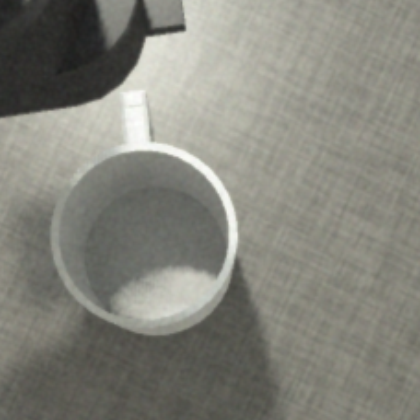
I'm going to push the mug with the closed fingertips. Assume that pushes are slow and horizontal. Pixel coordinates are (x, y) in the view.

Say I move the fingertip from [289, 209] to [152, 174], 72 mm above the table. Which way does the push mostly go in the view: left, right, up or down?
left

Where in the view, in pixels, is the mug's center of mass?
[150, 237]

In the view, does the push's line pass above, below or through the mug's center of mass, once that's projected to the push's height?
Above it

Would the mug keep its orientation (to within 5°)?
No.
